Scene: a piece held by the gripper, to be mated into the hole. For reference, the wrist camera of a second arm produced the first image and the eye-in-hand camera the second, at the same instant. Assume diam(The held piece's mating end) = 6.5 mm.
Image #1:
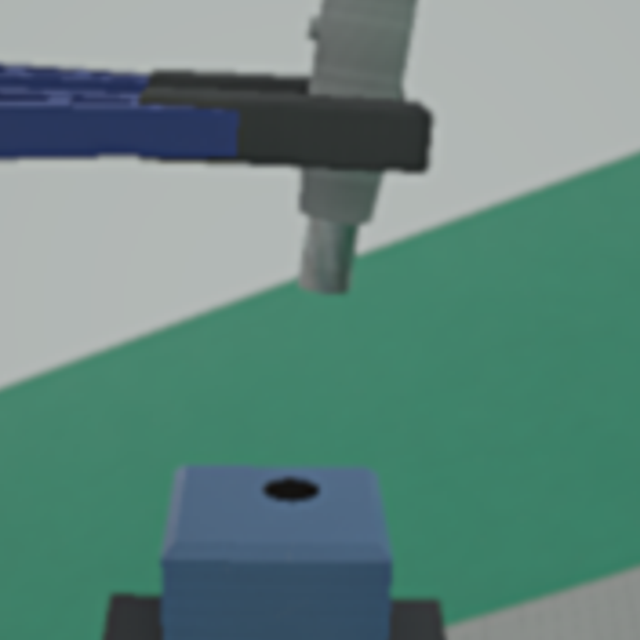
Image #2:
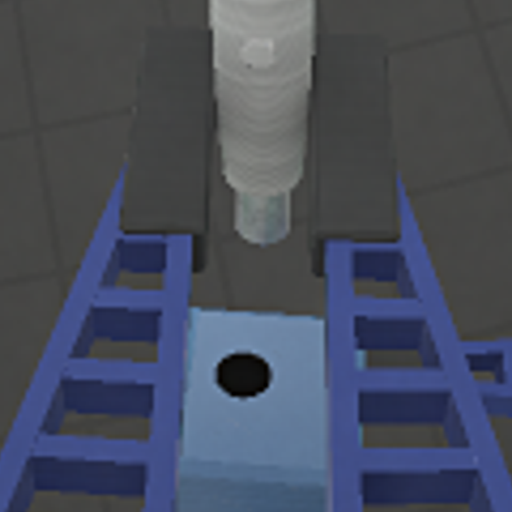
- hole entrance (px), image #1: (291, 489)
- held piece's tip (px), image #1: (323, 287)
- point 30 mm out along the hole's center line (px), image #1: (296, 269)
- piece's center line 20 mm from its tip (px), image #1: (349, 126)
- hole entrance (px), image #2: (243, 374)
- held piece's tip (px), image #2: (263, 227)
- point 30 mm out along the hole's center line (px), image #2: (248, 237)
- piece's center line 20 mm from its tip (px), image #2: (263, 99)
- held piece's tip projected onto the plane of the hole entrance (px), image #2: (256, 356)
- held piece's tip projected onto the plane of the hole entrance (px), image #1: (316, 495)
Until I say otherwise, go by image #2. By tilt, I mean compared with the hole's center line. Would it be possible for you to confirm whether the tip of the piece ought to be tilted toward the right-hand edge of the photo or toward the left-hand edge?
It ought to be tilted toward the left-hand edge.
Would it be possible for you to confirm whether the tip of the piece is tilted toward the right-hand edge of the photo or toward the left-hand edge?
It is tilted toward the right-hand edge.
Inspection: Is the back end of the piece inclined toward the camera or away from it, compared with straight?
The back end is inclined 7.5° away from the camera.
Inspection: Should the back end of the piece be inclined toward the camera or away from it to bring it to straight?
The back end should be inclined 7.5° toward the camera.
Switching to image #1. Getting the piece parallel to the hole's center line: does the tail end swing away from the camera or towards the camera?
towards
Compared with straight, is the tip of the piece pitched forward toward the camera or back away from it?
The tip is pitched forward toward the camera.
